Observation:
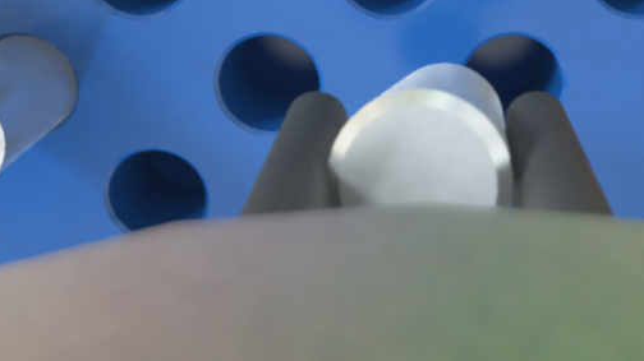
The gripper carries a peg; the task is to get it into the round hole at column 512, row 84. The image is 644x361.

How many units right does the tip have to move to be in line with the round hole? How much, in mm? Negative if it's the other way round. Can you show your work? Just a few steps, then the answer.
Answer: Tip at (445, 120), round hole at (512, 84)
Gap along the axis ≈ 27.3 mm
Pushed straight in, it lands at (442, 79)
Its miss has a component of 67.9 px left
Scale that way ≈ 4.1 px/mm
Offset = 67.9 / 4.1 = 16.6 mm
So: 16.6
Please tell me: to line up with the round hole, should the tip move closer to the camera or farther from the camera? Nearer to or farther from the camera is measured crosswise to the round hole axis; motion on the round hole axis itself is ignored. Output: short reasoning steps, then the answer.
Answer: Tip at (445, 120), round hole at (512, 84)
Gap along the axis ≈ 27.3 mm
Pushed straight in, it lands at (442, 79)
Its miss has a component of 17.7 px closer to the camera
Scale that way ≈ 3.89 px/mm
Offset = 17.7 / 3.89 = 4.6 mm
So: Farther
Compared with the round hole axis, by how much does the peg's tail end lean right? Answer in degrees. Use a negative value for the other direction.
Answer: -2
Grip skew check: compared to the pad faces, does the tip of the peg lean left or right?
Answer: Right
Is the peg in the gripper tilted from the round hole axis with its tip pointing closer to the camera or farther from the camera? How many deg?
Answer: 15° farther
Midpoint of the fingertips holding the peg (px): (426, 143)
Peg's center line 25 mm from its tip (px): (437, 137)
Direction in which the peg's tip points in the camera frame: [0.07, 0.00, 1.00]
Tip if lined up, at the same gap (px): (526, 126)
